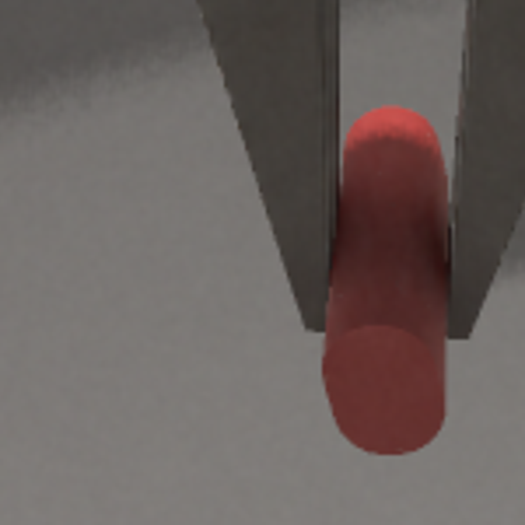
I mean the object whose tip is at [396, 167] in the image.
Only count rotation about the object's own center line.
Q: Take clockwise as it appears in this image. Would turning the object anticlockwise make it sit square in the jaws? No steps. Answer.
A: no

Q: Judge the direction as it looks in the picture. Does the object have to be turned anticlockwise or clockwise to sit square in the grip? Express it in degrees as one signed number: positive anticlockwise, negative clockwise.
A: -15.2

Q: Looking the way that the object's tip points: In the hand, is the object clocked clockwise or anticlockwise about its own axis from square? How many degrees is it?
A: 15.2 degrees anticlockwise
